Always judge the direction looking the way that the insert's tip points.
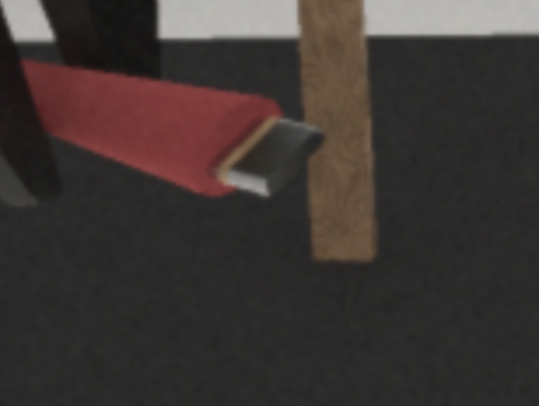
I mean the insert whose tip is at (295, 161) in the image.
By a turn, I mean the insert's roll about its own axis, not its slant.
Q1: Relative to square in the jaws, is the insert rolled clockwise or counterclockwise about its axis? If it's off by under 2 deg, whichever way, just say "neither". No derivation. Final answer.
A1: Clockwise

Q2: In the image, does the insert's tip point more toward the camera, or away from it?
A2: Toward

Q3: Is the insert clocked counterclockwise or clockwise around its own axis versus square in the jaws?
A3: Clockwise
